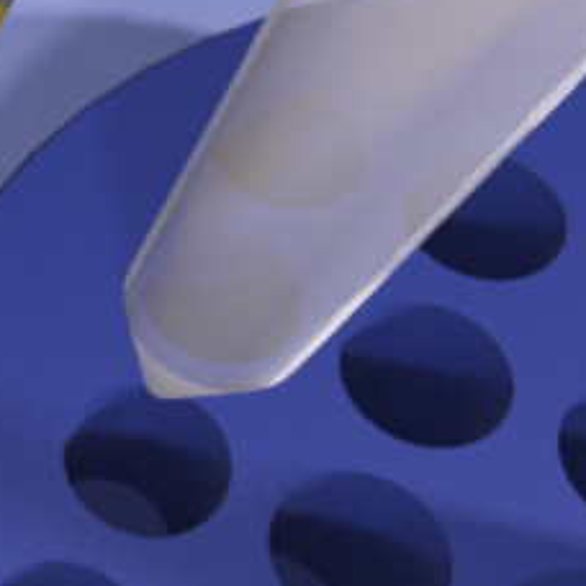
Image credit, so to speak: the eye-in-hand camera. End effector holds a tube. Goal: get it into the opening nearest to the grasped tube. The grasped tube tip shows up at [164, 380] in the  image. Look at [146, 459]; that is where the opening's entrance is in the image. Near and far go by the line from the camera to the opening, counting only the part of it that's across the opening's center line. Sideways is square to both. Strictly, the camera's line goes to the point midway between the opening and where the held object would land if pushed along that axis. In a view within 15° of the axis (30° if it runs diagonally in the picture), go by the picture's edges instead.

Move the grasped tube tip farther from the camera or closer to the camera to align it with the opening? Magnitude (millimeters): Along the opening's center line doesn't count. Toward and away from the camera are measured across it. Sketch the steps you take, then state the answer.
Tip at [164, 380], opening at [146, 459]
Gap along the axis ≈ 21.1 mm
Pushed straight in, it lands at [140, 427]
Its miss has a component of 25.6 px farther from the camera
Scale that way ≈ 4.91 px/mm
Offset = 25.6 / 4.91 = 5.2 mm
So: 5.2 mm closer
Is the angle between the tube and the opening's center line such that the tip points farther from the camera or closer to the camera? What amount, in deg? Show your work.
If it were straight, the tube would be seen about 28° from end-on
It's seen about 32° from end-on
Its top leans 32 - 28 = 4° farther from the camera, so its tip points closer to the camera
So: 4° closer
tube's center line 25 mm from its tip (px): [218, 306]
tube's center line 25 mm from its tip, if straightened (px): [199, 308]
